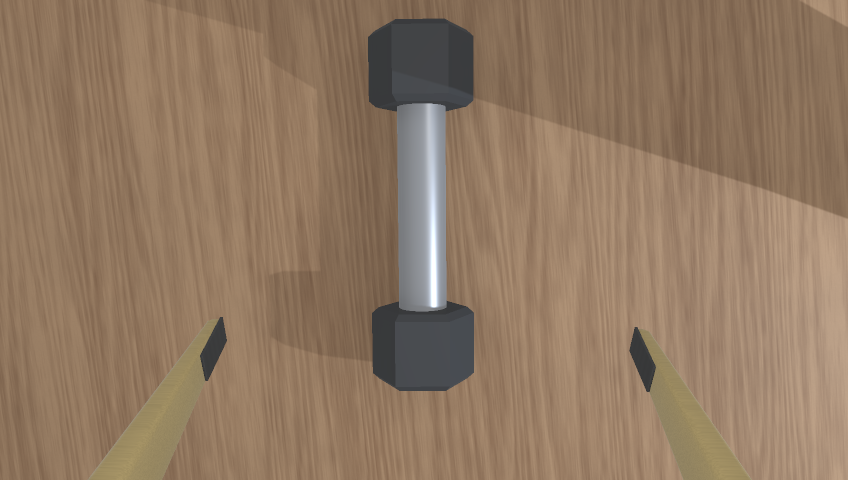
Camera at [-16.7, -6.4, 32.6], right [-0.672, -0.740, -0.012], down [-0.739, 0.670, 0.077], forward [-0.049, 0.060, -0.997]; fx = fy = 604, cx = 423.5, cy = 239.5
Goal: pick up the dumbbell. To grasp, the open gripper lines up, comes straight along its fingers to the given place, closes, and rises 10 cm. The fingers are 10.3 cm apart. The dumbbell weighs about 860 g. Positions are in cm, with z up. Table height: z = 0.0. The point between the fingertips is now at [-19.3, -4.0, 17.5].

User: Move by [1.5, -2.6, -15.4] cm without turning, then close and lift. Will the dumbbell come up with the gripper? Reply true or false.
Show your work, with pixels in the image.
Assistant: Open fingertips: [345, 204] and [550, 208]
Their height above the table: 2.1 cm
Way in: clear.
The fingers overlap it by 1.6 cm from their tips.
Width at the pads: 2.3 cm
Once gripped, the pads press on it head-on.
Weight: about 860 g
Center of mass: [422, 208]
The pads can hold that.
Answer: true

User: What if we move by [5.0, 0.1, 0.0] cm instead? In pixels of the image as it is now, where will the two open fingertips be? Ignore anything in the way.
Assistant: [82, 184] and [494, 194]

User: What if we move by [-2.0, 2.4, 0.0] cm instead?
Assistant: [210, 446] and [610, 457]

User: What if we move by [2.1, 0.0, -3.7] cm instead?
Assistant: [218, 252] and [547, 260]

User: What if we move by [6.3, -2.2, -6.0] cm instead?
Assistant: [204, 114] and [502, 120]

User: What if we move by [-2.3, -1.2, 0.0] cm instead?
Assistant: [319, 364] and [726, 374]

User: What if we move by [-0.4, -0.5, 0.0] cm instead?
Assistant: [250, 325] and [658, 335]

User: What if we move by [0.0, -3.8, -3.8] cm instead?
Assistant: [354, 220] and [684, 228]
